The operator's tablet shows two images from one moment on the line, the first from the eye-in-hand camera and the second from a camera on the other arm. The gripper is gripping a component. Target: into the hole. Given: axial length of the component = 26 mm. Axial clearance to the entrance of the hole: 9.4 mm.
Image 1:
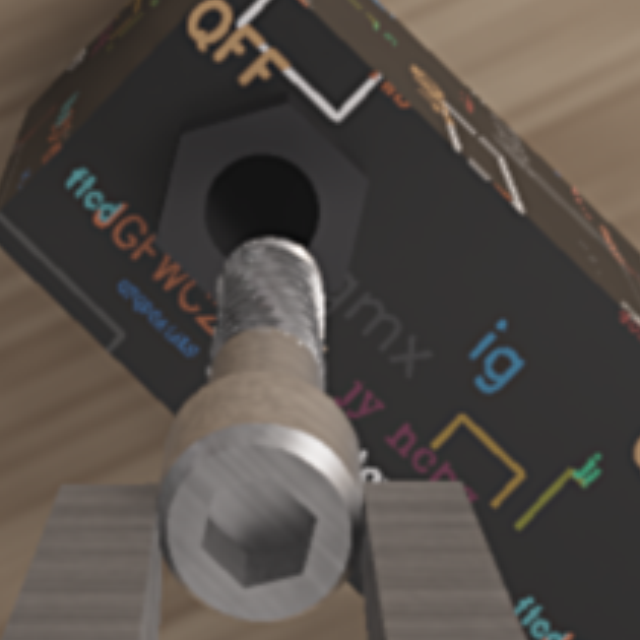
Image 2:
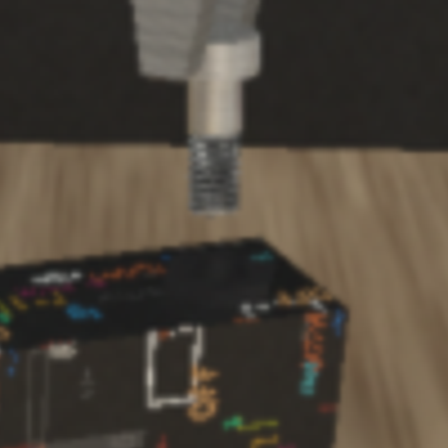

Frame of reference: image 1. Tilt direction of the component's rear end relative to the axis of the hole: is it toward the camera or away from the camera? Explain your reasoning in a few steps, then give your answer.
If it were straight, the component would be seen about 26° from end-on
It's seen about 30° from end-on
Its rear end leans 30 - 26 = 4° away from the camera, so its tip points toward the camera
=> Away
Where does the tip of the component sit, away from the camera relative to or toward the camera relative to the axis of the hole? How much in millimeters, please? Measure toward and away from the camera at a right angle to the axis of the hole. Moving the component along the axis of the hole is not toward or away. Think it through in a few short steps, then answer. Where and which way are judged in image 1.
Image 1: tip at (270, 285), hole at (262, 212)
Image 2: tip at (213, 209), hole at (219, 269)
Let g be the gap along the axis, d the offset away from image 1's camera, and s the offset to the right in image 1
s ≈ 0.5 mm
In image 1 it looks 5.1 mm out along the axis: 0.4 g + 0.92 d = 5.1
In image 2 it looks 8.7 mm out along the axis: 0.93 g + 0.12 d - 0.33 s = 8.7
Solving: g = 9.3 mm, d = 1.5 mm
=> Away, 1.5 mm
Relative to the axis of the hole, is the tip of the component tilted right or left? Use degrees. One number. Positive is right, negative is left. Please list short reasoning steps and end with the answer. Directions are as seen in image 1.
Tip at (270, 285)
20 mm back along its center line: (262, 464)
If it were straight, that would be at (274, 440)
The difference has a component of 13.2 px left
At about 16.01 px/mm, that's 13.2 / 16.01 = 0.8 mm
Its rear end leans asin(0.8 / 20) = 2° that way, so its tip points right
=> +2
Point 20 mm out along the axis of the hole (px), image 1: (264, 338)
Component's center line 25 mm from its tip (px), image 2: (215, 37)
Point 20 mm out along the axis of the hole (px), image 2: (229, 139)
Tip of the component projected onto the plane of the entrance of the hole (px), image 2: (209, 269)
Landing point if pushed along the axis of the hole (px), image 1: (269, 230)
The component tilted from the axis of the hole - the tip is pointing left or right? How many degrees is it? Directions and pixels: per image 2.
Right, 3 deg
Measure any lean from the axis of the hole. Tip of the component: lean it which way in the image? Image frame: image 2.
Left
